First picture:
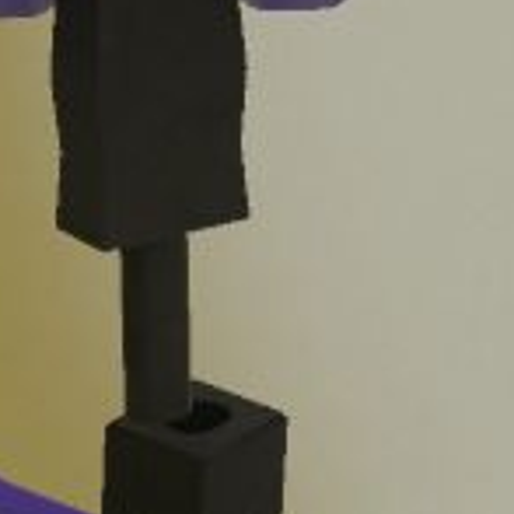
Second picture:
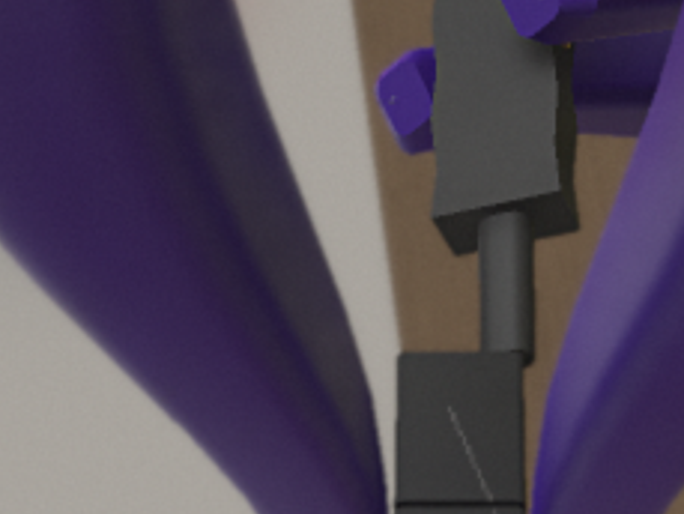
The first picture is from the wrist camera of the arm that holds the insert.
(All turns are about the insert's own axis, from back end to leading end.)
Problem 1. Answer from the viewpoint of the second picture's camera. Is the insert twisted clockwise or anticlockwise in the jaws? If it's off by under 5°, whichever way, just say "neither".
Clockwise
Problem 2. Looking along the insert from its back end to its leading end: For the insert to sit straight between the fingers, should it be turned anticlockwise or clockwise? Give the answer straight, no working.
Clockwise
